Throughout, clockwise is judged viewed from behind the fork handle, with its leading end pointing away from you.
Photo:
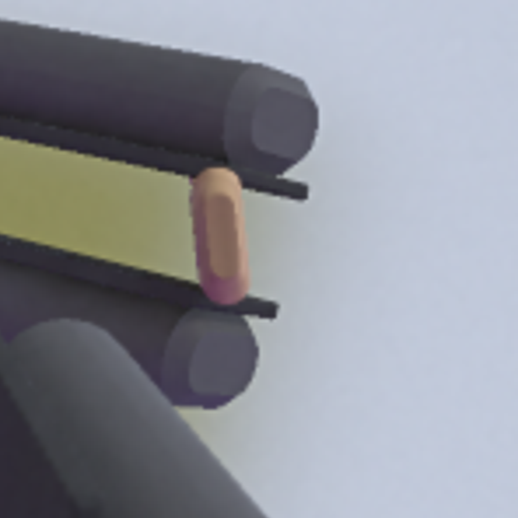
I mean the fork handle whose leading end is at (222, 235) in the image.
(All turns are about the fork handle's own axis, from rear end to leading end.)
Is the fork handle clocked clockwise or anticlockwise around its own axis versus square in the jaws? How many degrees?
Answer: 20 degrees clockwise
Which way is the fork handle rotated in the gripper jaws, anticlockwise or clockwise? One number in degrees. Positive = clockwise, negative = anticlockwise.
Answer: +20
